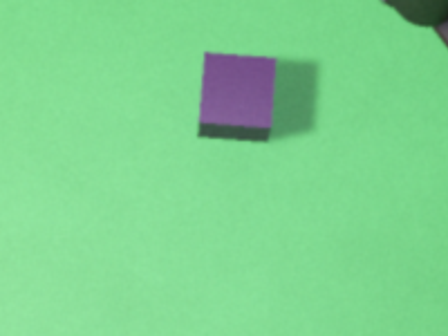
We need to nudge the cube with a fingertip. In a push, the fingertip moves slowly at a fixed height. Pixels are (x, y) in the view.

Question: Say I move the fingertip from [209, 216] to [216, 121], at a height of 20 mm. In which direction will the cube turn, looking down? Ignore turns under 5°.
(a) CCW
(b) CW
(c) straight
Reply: b
